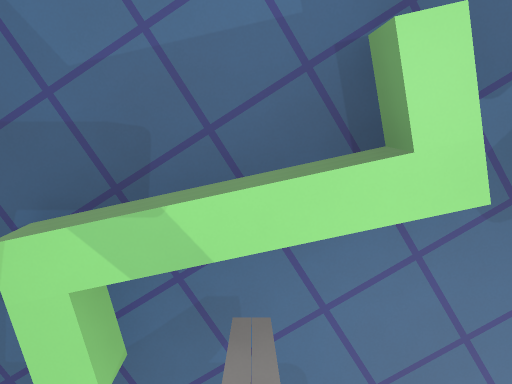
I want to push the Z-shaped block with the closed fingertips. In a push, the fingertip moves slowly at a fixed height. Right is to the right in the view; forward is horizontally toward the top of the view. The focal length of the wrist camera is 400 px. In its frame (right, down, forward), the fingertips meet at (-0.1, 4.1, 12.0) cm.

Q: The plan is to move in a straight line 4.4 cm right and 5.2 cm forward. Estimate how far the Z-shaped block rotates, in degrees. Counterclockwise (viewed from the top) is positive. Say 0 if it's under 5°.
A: 13

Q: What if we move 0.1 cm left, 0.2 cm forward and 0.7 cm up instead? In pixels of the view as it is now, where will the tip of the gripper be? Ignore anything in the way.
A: (248, 335)

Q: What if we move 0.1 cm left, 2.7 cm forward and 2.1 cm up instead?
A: (244, 271)

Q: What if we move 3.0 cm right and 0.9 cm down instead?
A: (345, 314)
